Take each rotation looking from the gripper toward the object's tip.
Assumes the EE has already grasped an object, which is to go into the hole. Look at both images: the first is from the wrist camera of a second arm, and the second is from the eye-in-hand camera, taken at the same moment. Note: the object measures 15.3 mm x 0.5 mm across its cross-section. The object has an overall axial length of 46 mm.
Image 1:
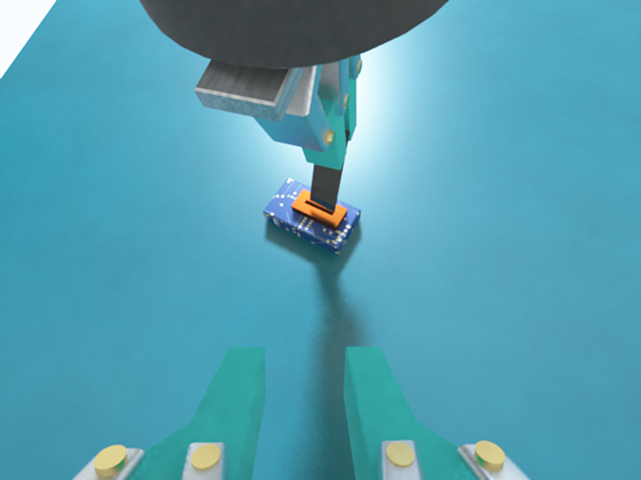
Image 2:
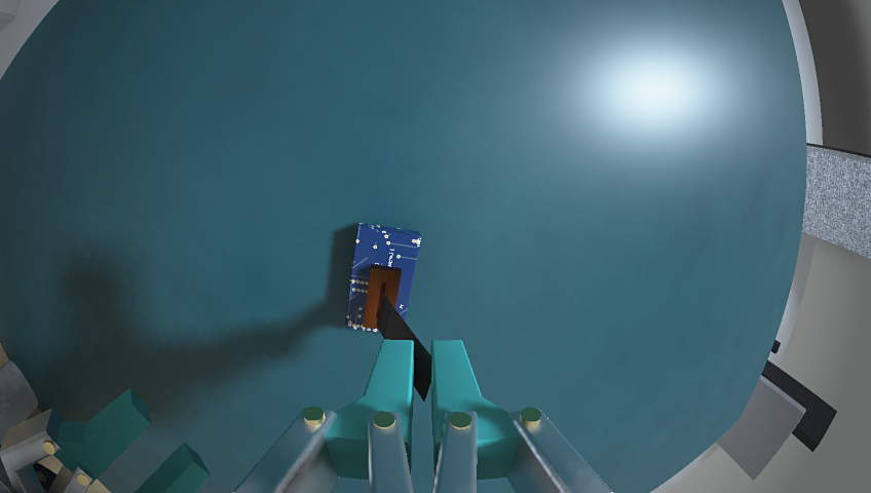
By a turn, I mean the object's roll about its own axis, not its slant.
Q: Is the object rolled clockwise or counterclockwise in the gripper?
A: Clockwise
